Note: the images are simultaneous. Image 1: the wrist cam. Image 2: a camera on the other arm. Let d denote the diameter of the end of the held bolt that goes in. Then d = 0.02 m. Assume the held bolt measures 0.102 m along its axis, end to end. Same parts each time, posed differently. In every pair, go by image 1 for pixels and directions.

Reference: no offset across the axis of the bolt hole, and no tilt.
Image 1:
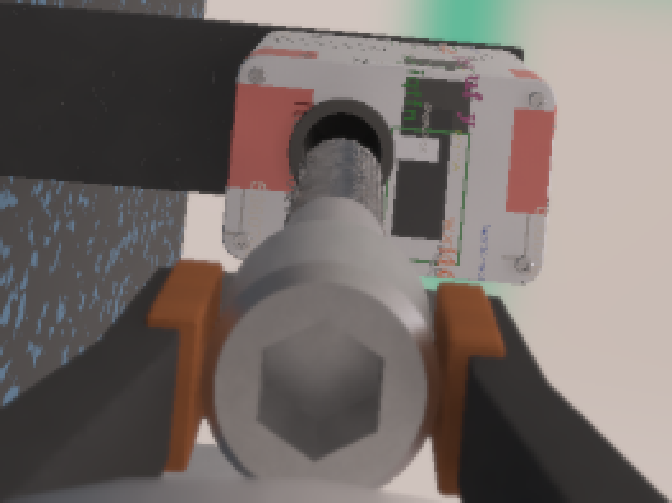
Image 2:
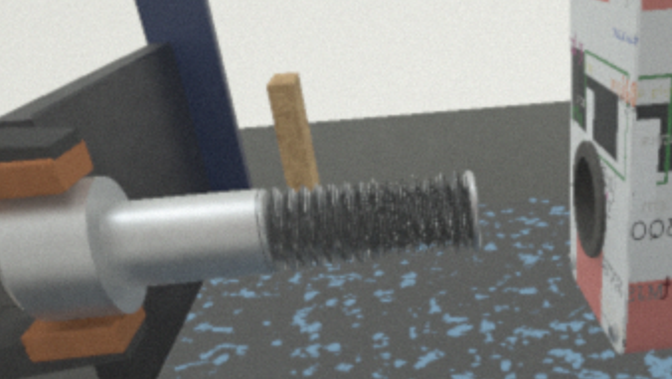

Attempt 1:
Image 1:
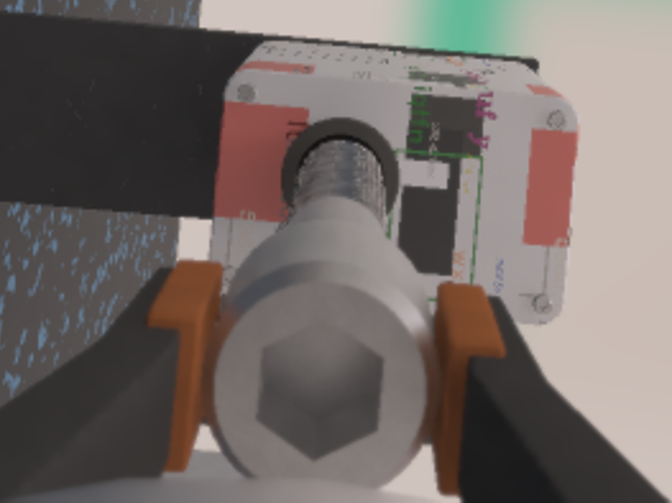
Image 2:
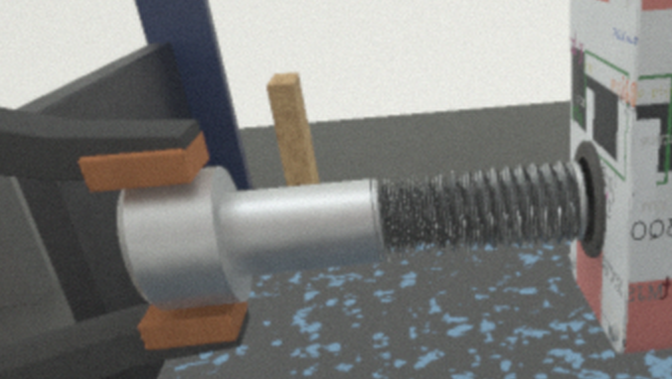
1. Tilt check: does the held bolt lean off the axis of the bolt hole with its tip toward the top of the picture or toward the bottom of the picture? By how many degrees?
0°
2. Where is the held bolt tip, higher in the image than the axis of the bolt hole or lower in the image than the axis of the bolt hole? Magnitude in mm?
0.2 mm lower

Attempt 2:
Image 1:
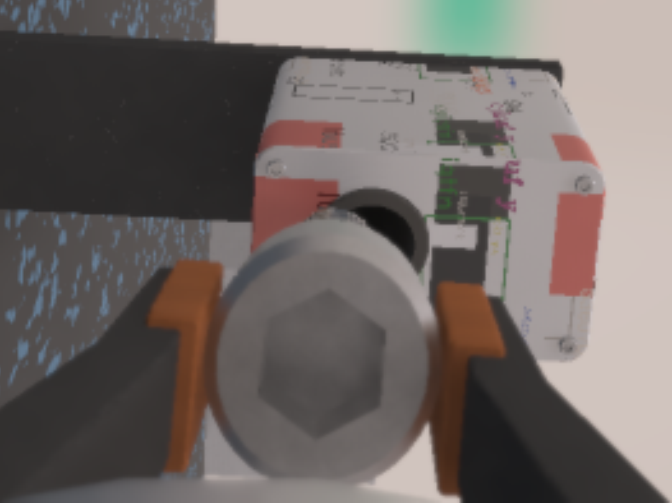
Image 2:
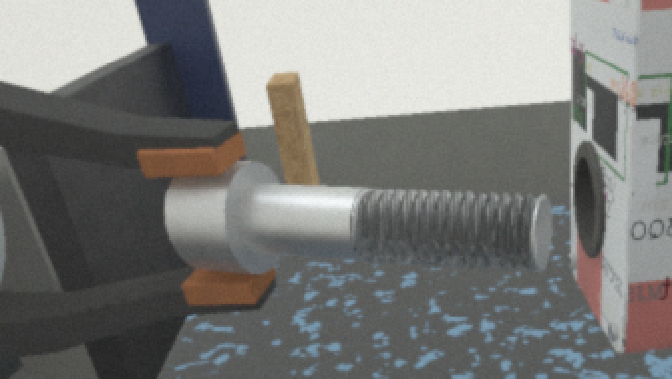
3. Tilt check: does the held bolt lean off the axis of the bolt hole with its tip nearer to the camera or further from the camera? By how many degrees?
24° further
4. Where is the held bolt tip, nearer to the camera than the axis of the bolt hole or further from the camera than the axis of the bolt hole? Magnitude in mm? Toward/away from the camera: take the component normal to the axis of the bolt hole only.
3.5 mm nearer

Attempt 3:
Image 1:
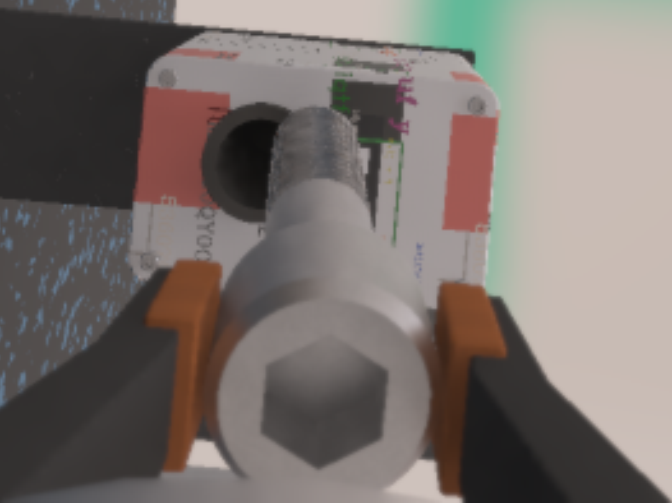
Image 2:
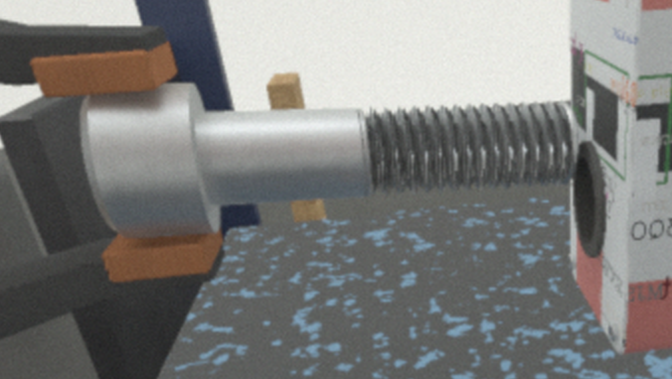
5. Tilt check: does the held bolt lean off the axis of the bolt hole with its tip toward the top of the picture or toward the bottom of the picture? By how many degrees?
6° up
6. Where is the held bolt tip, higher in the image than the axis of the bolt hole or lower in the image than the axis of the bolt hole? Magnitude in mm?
4.9 mm higher

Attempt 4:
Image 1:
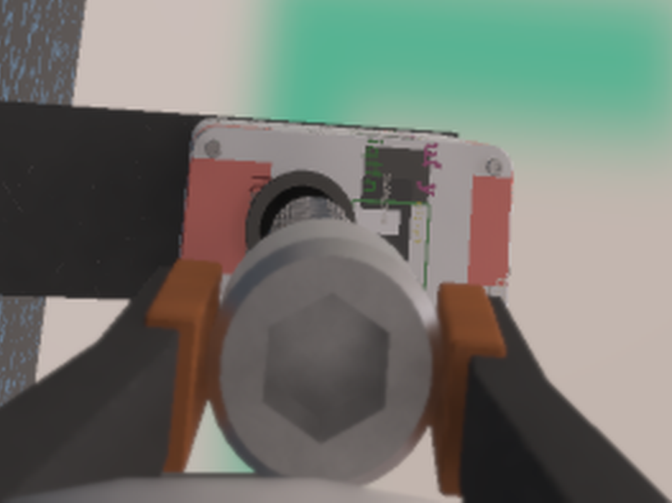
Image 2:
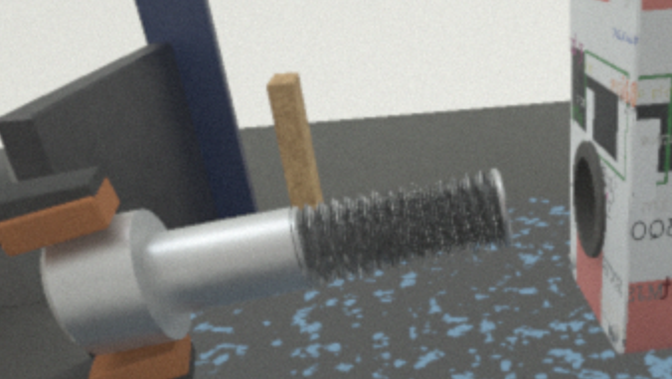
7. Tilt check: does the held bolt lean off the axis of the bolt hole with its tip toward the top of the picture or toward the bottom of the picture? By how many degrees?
0°
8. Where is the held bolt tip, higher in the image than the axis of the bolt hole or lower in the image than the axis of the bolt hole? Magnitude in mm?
0.2 mm higher

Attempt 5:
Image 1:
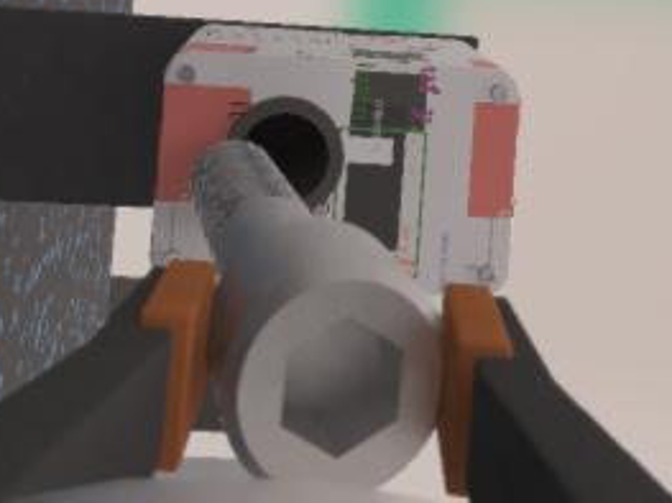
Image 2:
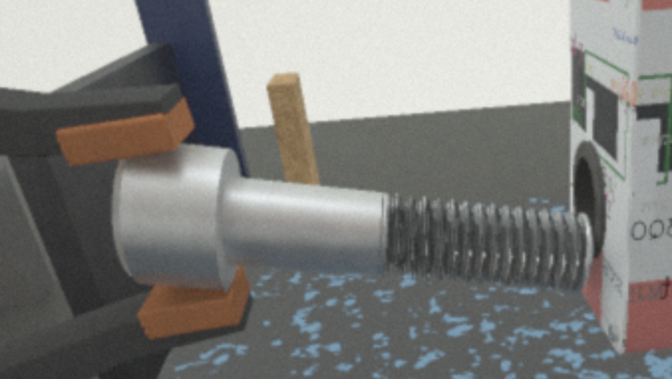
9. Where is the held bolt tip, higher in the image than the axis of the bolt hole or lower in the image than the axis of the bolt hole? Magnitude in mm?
4.6 mm lower
